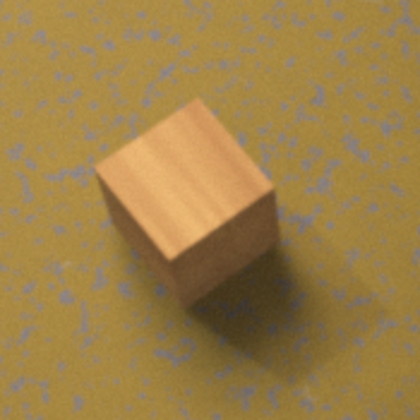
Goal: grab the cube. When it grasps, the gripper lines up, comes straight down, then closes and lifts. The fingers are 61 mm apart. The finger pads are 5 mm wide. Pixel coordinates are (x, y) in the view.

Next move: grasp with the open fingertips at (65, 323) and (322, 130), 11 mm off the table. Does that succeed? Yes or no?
Yes
